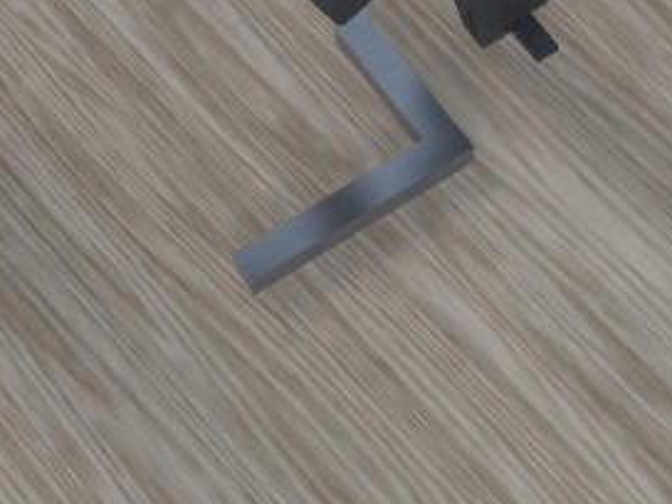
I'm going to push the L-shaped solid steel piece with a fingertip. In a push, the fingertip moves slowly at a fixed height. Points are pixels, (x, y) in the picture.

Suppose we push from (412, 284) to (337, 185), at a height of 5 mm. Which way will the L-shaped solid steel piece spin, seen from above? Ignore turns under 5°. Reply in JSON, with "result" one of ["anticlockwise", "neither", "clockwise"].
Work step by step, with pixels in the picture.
In the picture, it goes mostly up.
The center of mass is at (369, 158).
The push's line passes left of the center of mass.
Pushing up, left of the center of mass, turns it clockwise.
Answer: {"result": "clockwise"}
